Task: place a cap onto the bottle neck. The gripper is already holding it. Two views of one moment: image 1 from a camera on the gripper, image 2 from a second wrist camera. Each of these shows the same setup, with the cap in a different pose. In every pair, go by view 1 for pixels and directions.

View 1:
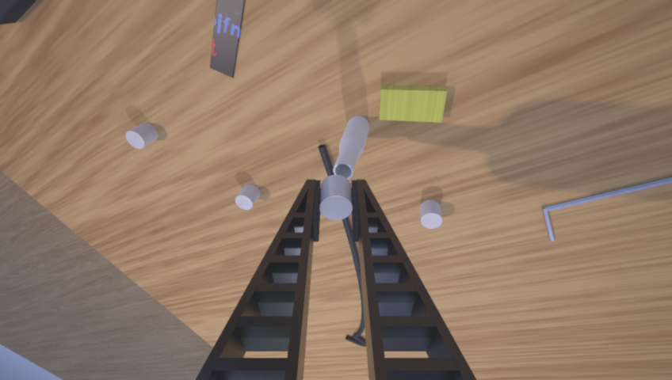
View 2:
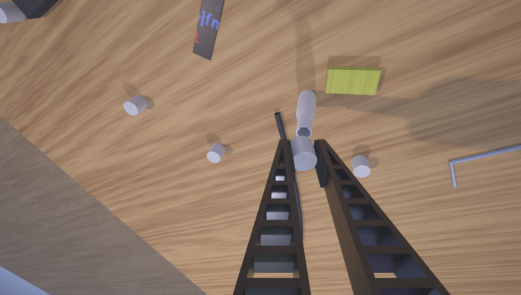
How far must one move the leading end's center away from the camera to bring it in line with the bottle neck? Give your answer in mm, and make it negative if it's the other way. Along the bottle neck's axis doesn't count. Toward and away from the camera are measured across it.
-1.7
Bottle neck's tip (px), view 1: [343, 171]
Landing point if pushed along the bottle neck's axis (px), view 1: [340, 173]
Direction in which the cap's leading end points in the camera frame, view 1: [0.00, -0.61, 0.79]

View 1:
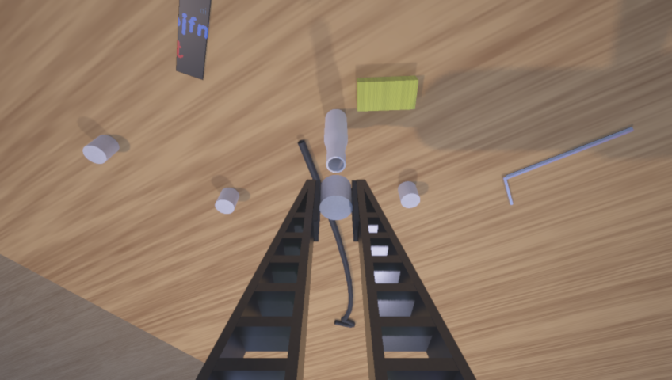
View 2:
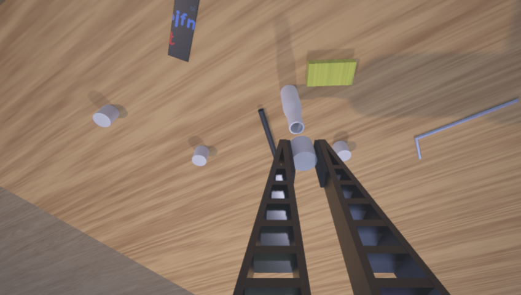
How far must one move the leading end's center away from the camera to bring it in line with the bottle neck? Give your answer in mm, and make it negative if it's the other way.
0.0
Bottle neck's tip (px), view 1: [335, 164]
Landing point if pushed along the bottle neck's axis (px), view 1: [335, 164]
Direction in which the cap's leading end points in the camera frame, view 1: [0.00, -0.61, 0.79]

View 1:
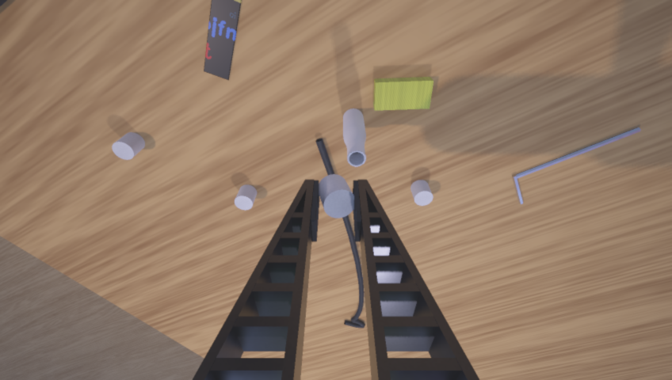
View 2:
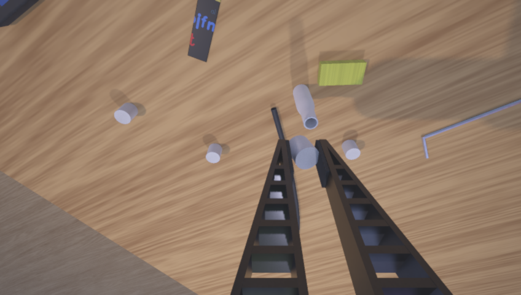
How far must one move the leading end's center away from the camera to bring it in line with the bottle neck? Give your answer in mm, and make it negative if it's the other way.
1.1
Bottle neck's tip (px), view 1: [356, 158]
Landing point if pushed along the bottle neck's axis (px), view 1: [333, 157]
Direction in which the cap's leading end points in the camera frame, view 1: [-0.22, -0.47, 0.85]

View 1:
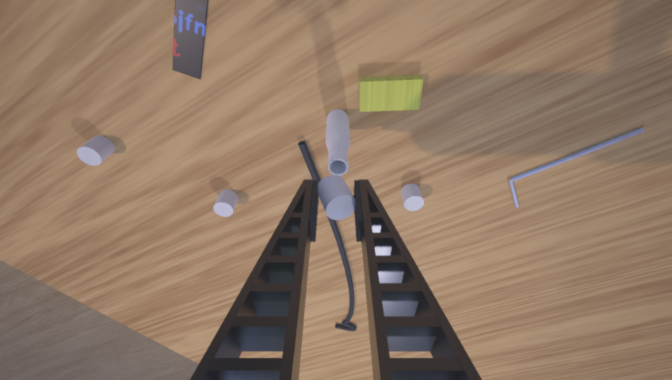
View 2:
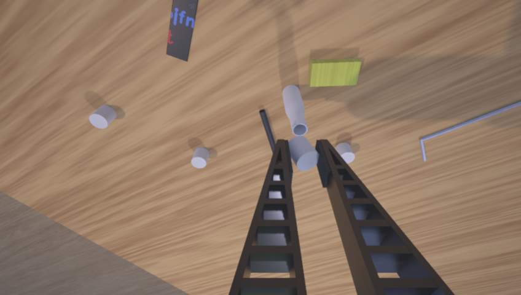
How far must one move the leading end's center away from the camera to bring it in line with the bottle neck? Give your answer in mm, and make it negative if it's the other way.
-2.1
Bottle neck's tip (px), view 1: [338, 167]
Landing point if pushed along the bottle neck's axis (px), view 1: [331, 170]
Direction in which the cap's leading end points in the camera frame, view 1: [-0.31, -0.60, 0.73]
